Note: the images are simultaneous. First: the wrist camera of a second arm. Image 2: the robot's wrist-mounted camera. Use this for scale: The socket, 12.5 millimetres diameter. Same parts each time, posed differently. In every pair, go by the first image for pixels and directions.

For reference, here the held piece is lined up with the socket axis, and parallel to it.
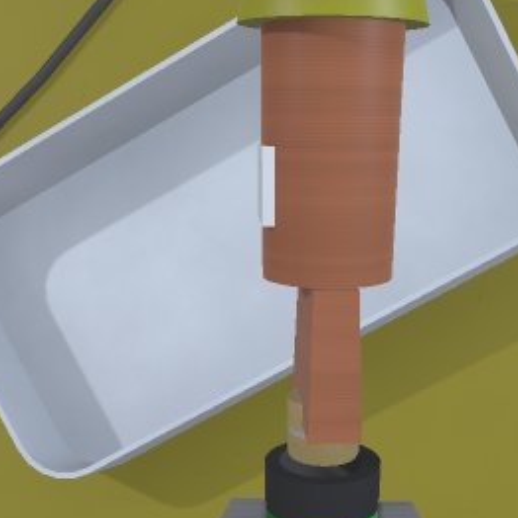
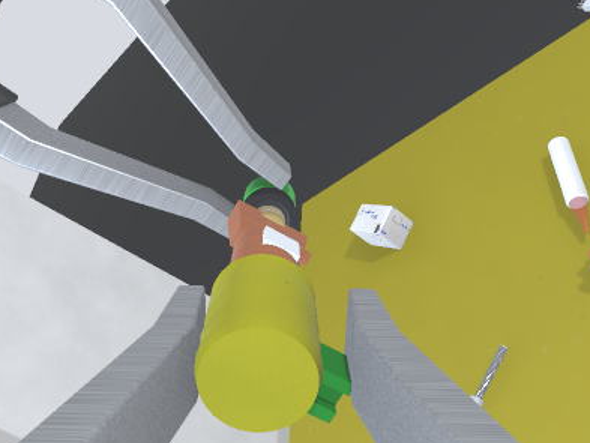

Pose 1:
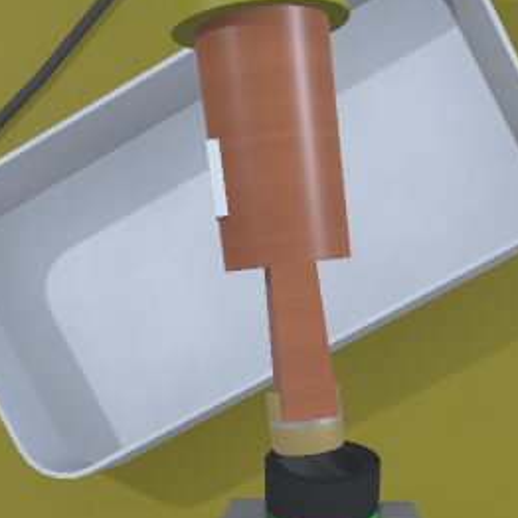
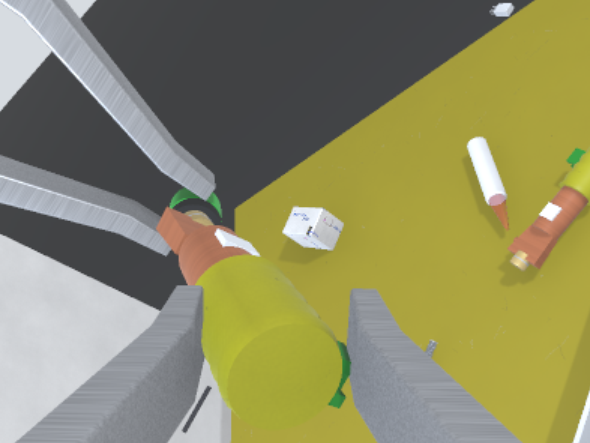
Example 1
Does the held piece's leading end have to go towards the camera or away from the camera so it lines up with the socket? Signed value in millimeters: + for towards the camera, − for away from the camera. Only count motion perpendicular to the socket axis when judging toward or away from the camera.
-1.5

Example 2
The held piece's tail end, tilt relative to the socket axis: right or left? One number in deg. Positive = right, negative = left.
-7
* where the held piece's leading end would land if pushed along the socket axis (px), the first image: (308, 463)

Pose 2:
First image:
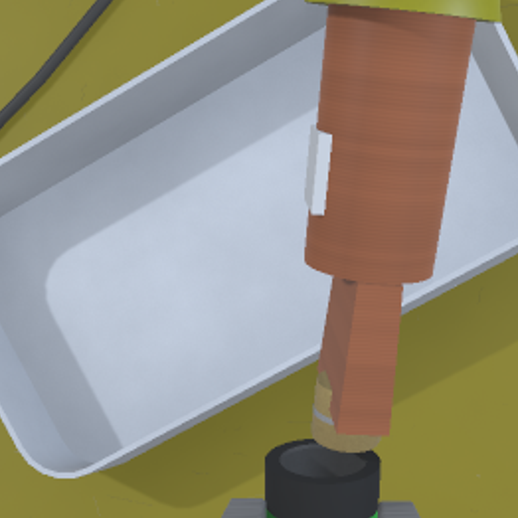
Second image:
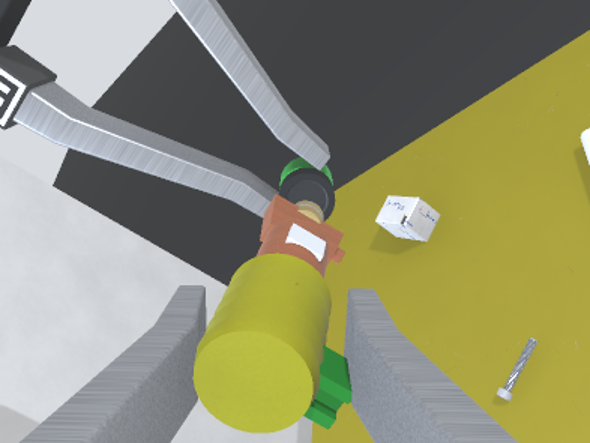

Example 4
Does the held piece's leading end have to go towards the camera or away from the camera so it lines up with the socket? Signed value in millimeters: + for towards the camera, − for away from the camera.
2.6

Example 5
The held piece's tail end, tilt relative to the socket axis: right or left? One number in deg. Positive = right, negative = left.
5
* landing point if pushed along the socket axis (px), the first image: (344, 454)

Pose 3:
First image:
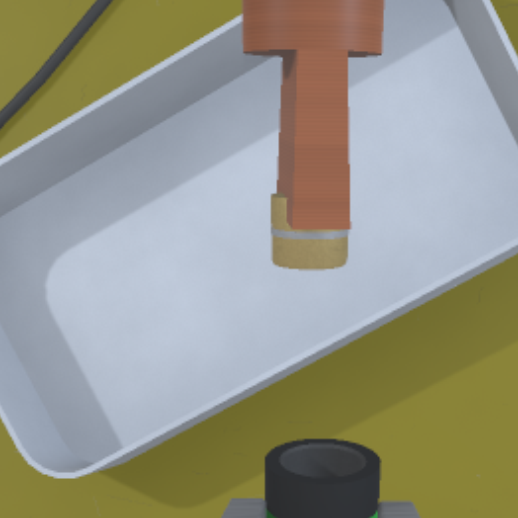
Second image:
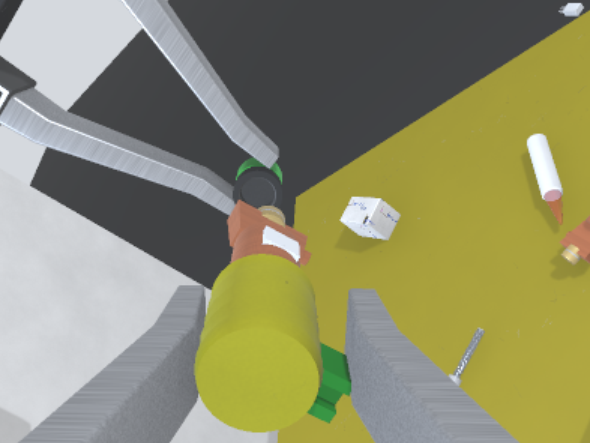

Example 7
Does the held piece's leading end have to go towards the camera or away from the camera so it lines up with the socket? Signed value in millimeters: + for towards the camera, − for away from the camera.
3.6

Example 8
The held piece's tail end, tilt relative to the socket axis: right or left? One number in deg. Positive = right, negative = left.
0
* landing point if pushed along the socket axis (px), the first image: (306, 450)

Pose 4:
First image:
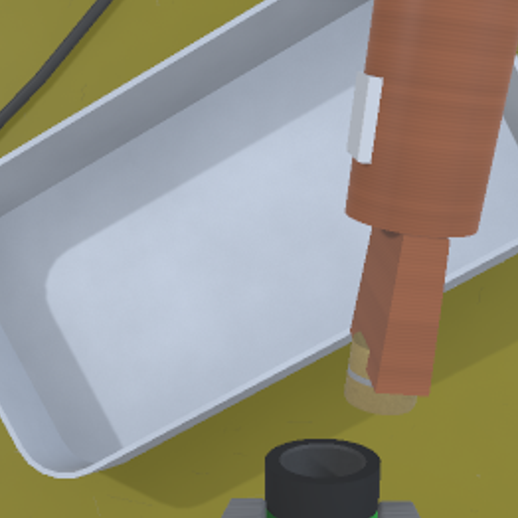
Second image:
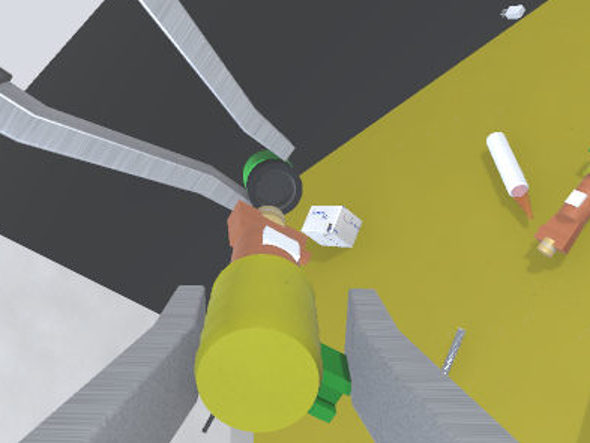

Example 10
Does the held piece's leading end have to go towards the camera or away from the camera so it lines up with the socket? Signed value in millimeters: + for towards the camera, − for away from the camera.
2.2

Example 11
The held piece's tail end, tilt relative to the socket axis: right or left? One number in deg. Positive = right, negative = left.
6
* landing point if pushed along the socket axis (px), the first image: (376, 456)
